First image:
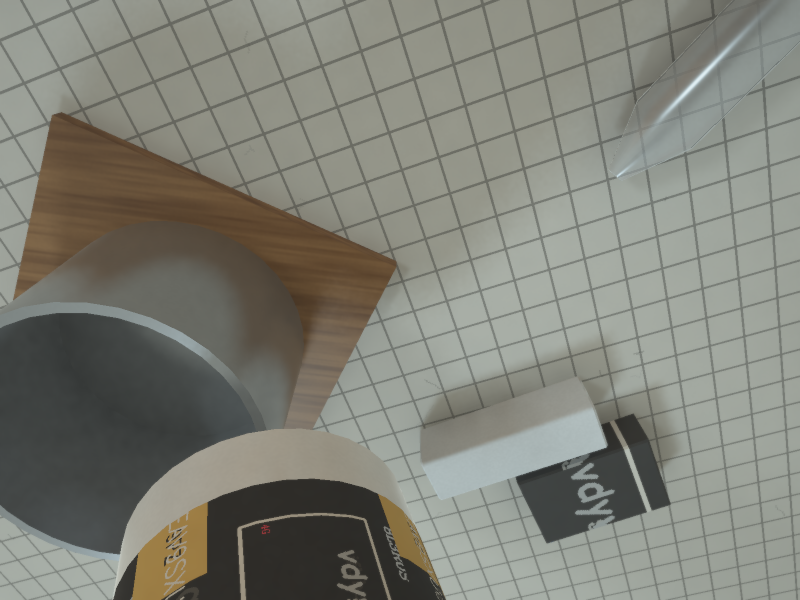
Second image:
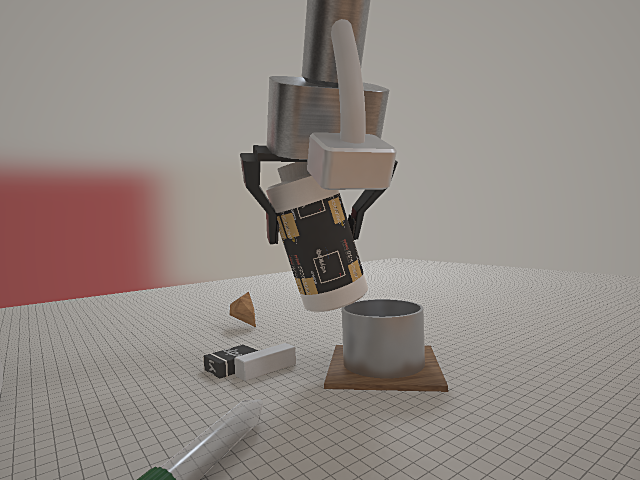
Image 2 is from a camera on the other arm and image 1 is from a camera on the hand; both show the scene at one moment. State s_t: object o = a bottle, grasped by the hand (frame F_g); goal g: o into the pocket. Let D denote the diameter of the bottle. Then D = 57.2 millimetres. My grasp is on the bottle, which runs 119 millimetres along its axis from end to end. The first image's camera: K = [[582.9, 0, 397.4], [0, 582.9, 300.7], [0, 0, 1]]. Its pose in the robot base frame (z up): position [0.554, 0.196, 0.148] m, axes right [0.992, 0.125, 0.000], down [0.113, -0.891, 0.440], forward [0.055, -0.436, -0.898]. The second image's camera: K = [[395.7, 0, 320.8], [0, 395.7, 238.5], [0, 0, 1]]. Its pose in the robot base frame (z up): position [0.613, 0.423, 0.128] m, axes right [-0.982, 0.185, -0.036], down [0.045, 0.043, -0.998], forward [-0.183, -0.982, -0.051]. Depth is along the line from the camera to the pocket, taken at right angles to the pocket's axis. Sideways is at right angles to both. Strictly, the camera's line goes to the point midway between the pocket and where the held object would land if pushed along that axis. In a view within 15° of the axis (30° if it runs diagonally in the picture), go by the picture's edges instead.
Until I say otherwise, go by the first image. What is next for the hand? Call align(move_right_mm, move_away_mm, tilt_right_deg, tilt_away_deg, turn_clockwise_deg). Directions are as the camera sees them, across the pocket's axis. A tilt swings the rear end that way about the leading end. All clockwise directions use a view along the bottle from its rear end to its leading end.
align(-38.1, -0.3, -14, 8, 0)
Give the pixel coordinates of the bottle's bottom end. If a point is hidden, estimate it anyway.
(271, 535)
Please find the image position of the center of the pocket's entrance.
(108, 448)
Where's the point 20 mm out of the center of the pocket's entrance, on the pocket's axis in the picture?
(58, 522)
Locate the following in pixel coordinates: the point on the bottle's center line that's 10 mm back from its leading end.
(276, 574)
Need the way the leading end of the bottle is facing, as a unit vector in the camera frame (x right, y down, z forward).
[-0.28, -0.41, 0.87]
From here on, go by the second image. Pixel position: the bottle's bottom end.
(336, 298)
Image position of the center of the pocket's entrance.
(381, 307)
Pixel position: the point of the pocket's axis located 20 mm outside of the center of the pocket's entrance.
(381, 283)
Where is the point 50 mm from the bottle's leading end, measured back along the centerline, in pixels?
(319, 243)
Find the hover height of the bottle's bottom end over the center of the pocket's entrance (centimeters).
0.76 cm
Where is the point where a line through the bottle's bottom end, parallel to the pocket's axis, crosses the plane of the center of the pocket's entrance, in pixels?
(337, 307)
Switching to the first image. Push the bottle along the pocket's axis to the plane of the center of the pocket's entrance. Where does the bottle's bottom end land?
(278, 507)
